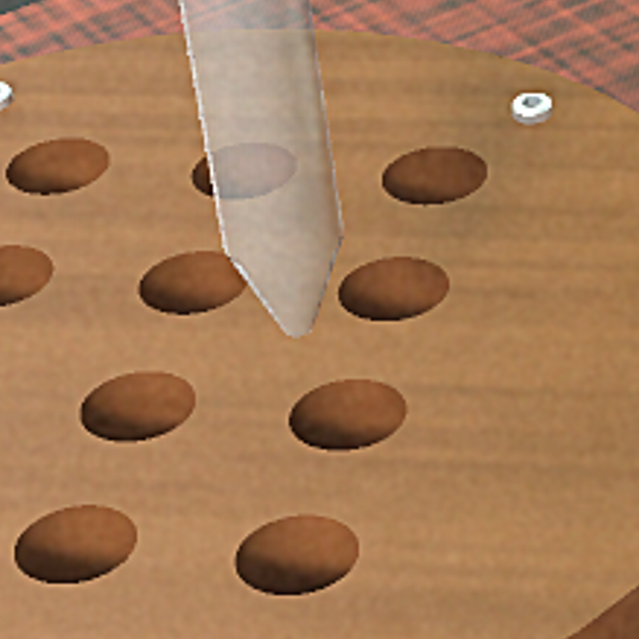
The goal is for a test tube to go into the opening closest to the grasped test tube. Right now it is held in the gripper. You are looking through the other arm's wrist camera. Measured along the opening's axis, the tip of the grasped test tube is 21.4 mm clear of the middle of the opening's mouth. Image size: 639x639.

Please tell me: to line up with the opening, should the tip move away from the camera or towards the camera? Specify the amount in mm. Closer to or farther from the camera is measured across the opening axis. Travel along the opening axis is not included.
4 mm towards
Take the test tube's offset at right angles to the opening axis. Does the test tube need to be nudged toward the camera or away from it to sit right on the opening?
Toward it
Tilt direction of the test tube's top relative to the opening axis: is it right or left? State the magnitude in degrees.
0°
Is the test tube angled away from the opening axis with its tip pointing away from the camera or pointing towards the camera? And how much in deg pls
1° towards
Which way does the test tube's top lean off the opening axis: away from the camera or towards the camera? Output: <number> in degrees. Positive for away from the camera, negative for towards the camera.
1
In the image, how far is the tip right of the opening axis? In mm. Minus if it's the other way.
4
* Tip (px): (298, 328)
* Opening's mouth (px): (297, 554)
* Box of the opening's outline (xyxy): [235, 515, 359, 595]
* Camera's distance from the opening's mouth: 26.1 cm
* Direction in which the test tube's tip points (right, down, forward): [0.07, 0.75, 0.66]
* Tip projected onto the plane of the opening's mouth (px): (331, 521)
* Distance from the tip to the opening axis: 5 mm
